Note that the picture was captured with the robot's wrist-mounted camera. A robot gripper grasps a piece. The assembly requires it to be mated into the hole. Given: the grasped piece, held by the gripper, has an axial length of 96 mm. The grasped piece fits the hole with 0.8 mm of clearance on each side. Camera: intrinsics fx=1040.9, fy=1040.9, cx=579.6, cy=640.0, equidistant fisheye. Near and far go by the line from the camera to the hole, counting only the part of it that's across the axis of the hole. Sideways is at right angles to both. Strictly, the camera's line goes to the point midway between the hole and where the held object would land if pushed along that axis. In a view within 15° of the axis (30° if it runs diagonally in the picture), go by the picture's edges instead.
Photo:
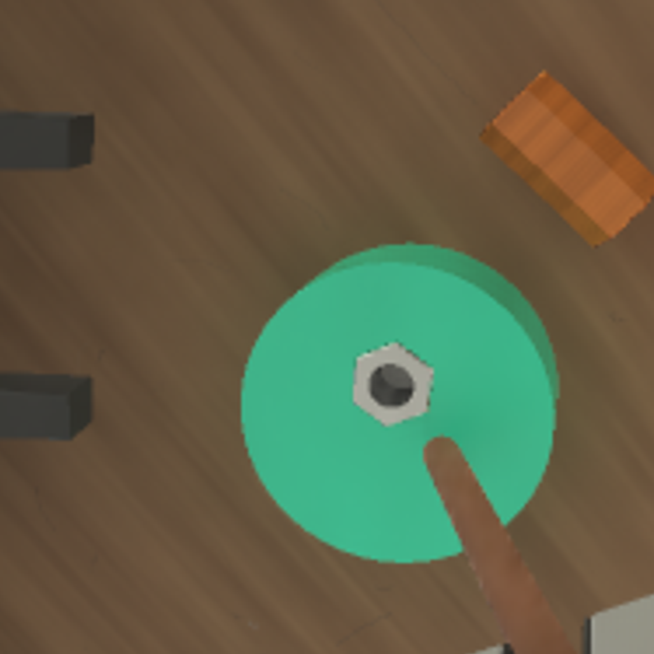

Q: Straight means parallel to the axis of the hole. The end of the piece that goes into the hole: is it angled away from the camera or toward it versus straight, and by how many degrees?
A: Away from the camera, 9.4°

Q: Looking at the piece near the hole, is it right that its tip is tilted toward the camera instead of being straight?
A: No

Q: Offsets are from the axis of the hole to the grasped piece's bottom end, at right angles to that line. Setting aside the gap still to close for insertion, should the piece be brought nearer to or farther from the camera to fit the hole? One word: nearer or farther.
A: nearer

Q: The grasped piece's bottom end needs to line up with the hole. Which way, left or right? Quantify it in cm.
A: Left, 1.4 cm

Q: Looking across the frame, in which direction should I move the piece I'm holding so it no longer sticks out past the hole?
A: To the left.

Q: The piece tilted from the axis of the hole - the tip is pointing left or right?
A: Left

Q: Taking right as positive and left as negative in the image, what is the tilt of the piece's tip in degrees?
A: -14.4°
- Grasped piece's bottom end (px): (441, 454)
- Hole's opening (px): (391, 386)
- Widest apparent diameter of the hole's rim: 46 px
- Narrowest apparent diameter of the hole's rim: 44 px
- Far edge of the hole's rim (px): (381, 405)
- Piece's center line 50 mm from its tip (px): (498, 565)
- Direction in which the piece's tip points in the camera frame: [-0.28, -0.48, 0.83]
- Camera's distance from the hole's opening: 19.4 cm
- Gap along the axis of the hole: 0.3 cm
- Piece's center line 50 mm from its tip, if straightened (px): (395, 580)
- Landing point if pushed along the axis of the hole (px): (443, 449)
